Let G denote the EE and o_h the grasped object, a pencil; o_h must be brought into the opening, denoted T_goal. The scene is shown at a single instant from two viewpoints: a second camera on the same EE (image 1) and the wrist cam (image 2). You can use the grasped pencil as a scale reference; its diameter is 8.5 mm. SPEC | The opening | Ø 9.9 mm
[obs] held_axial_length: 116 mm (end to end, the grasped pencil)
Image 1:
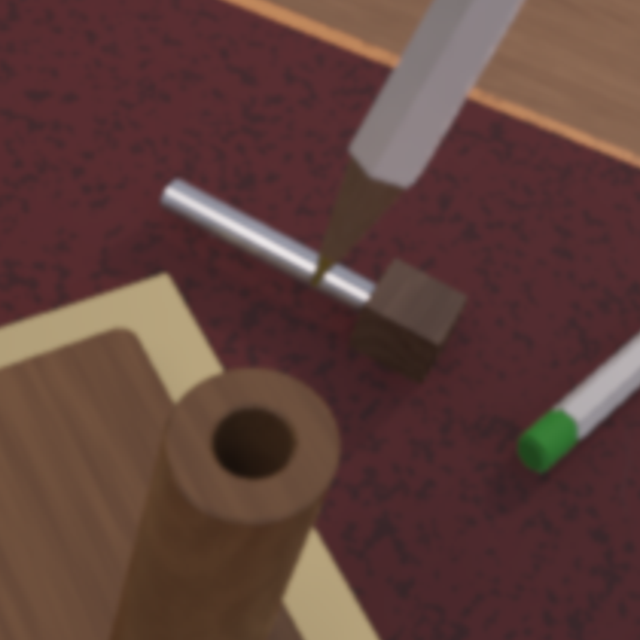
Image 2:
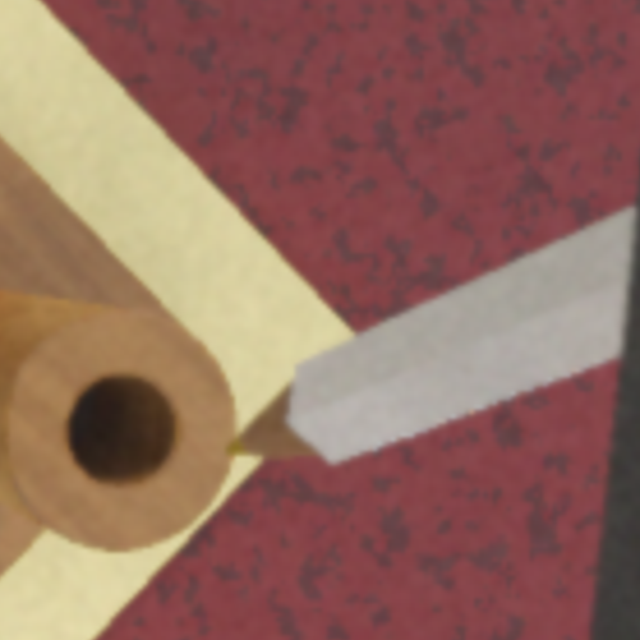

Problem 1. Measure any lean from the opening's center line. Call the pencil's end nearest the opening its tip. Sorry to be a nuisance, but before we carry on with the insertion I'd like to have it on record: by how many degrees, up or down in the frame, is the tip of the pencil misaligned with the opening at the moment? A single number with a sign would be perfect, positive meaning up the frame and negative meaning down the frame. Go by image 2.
-15.1°
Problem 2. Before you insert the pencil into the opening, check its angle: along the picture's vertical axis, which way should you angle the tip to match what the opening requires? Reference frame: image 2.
Up
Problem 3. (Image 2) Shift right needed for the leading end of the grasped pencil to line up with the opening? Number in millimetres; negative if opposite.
-0.8
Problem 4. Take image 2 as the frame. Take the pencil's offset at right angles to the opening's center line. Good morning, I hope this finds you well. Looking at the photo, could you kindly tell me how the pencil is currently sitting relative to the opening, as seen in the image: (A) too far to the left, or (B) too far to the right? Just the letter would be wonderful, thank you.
B
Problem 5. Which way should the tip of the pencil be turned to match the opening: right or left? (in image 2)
Right
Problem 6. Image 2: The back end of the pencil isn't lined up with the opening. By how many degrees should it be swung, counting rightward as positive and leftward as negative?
-9.4°
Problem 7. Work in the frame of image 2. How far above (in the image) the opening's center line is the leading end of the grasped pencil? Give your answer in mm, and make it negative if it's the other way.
1.0
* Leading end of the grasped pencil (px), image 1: (313, 283)
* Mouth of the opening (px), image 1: (253, 440)
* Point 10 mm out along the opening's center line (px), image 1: (269, 394)
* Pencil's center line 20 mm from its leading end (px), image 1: (395, 144)
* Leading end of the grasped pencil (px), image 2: (230, 450)
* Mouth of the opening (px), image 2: (122, 431)
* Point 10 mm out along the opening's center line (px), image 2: (151, 440)
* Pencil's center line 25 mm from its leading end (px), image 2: (387, 384)
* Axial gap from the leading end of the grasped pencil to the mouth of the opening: 30.6 mm
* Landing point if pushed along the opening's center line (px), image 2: (131, 419)
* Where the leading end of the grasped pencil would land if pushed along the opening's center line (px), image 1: (262, 435)
